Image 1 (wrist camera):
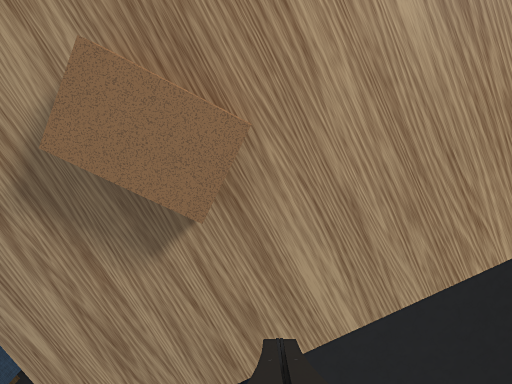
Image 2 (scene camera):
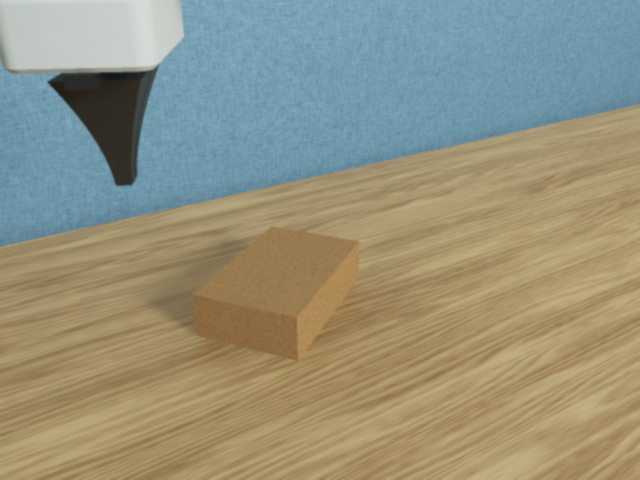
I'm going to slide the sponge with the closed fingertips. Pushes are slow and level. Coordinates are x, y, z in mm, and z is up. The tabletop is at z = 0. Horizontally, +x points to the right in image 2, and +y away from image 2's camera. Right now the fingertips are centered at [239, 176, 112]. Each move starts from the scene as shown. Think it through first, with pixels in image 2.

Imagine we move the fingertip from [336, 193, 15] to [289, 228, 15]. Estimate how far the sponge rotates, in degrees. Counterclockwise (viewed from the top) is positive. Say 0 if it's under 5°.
Center of mass: [283, 285]
Path: [337, 336] to [258, 303]
Looking along the push, its line passes 27 mm left of the center of mass.
Pushing on the left turns it clockwise.
Answer: -32

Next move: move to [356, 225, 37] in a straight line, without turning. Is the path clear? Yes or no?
Path of the gripper's tip: [126, 182] to [370, 273]
Height above the table: 112 mm to 37 mm
Nothing is in the way.
Answer: Yes

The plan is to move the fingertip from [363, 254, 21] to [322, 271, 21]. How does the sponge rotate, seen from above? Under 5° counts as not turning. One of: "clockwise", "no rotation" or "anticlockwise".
Center of mass: [283, 285]
Path: [377, 274] to [314, 262]
Looking along the push, its line passes 25 mm right of the center of mass.
Pushing on the right turns it counterclockwise.
Answer: anticlockwise
